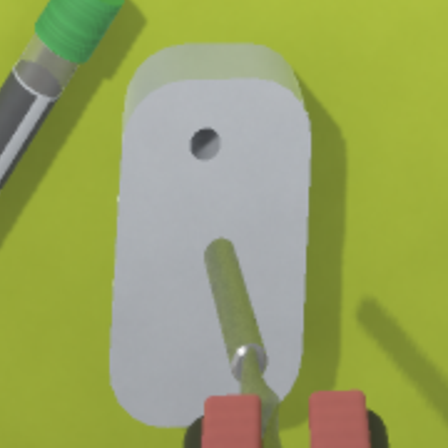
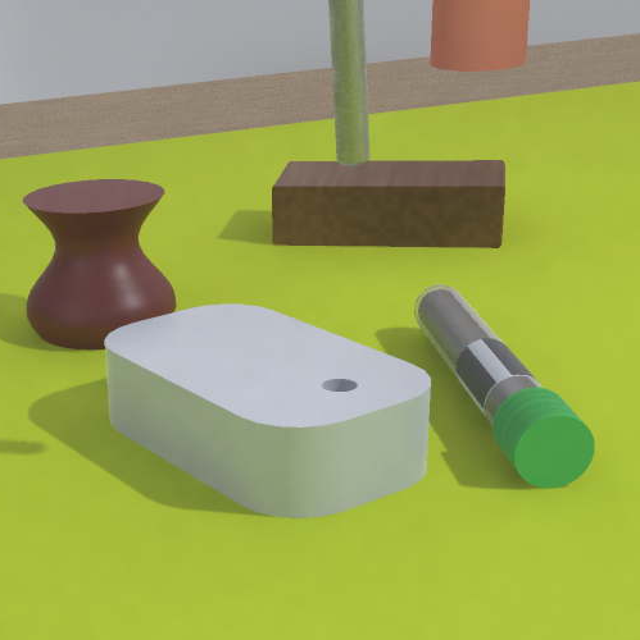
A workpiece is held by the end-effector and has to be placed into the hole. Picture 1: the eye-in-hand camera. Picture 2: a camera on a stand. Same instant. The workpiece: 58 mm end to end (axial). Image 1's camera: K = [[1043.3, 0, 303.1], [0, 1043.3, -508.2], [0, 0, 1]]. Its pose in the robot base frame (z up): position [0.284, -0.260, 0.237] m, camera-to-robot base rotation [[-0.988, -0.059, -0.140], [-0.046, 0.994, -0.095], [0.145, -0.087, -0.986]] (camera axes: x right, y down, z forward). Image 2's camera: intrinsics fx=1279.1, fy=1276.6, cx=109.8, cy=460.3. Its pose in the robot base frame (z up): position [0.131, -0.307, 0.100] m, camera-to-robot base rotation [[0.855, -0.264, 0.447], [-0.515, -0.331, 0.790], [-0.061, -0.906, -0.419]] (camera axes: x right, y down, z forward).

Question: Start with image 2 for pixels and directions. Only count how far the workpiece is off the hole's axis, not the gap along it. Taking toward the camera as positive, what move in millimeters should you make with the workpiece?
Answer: -2.0 mm
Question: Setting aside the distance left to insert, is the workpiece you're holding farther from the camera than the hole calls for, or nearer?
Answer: Nearer
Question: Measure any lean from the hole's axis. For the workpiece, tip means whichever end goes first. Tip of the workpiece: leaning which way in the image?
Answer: Right
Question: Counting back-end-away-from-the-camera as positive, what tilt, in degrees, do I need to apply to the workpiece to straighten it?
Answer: 5 degrees
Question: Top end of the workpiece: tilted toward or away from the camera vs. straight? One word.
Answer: toward
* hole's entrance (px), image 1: x=205, y=144
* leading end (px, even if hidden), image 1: x=219, y=253
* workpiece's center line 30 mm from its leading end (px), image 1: x=255, y=386
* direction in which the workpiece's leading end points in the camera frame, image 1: [-0.24, 0.10, 0.96]
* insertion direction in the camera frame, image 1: [-0.14, 0.09, 0.99]
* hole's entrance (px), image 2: x=339, y=385
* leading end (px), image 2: x=353, y=161
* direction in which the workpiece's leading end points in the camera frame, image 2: [0.14, 0.87, 0.48]
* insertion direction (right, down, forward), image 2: [0.06, 0.91, 0.42]
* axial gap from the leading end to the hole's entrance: 38.9 mm
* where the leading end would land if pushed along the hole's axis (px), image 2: x=349, y=389
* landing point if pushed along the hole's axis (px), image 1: x=206, y=130
